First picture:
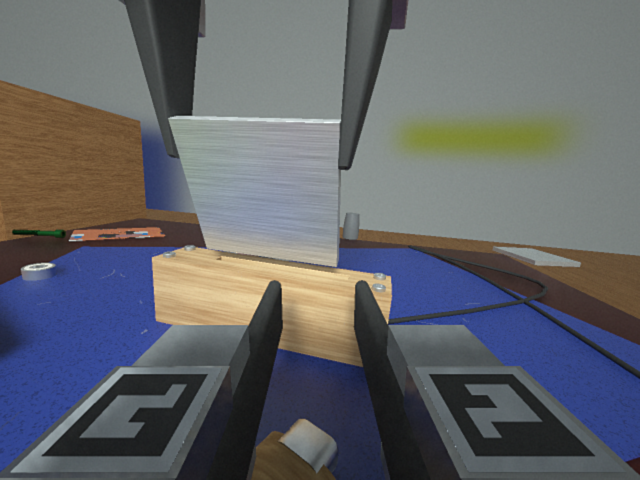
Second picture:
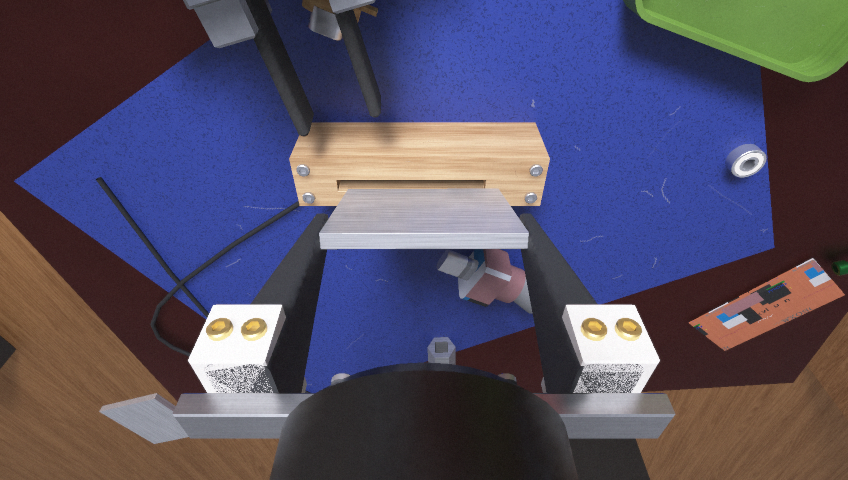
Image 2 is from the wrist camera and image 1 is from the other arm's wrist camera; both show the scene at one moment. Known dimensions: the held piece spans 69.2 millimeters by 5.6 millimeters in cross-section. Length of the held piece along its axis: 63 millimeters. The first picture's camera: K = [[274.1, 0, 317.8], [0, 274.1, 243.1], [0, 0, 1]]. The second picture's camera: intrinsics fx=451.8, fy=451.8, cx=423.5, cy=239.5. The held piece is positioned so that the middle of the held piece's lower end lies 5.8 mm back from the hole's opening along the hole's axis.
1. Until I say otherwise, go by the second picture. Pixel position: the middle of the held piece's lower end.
x=423, y=194

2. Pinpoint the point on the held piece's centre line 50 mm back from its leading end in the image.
x=423, y=228

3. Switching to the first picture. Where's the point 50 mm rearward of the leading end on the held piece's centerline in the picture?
x=255, y=154

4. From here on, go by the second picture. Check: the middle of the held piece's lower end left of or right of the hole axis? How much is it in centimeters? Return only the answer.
right, 0.57 cm

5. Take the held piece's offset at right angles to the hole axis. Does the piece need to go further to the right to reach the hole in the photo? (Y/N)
N

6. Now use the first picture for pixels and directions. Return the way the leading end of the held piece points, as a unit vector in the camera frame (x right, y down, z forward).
[0.02, 0.83, 0.56]

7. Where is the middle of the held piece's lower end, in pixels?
x=270, y=254

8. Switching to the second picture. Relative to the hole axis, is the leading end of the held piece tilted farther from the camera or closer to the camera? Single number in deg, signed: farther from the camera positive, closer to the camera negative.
+21.4

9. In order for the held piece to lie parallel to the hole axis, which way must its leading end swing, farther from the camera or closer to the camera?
closer

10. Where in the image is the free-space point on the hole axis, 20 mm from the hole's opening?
x=410, y=212

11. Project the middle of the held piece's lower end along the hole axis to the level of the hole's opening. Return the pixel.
x=423, y=187

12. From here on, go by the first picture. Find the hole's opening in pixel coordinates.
x=279, y=267

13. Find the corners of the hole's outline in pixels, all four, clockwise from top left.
x=214, y=259, x=221, y=256, x=349, y=275, x=347, y=279

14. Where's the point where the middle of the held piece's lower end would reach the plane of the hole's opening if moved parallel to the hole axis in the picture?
x=270, y=265

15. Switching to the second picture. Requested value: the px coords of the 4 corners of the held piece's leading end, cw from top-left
x=348, y=188, x=498, y=188, x=497, y=200, x=348, y=200

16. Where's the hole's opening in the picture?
x=411, y=186

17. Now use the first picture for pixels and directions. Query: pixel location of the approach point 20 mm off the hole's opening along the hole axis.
x=281, y=228

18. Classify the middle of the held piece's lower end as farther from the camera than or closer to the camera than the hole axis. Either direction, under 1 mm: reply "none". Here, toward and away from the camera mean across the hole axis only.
farther
